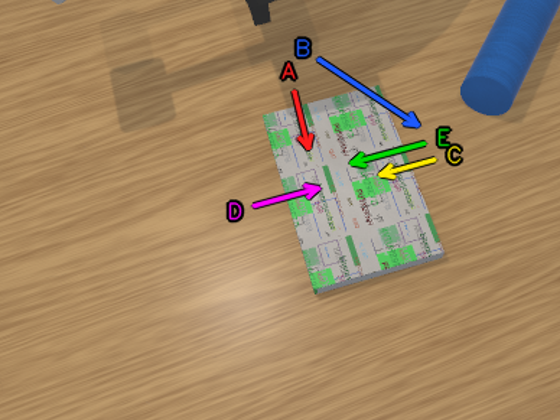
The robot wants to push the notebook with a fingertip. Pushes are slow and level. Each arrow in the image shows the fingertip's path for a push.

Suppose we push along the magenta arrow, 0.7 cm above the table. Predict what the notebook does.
It slides along with almost no turn.
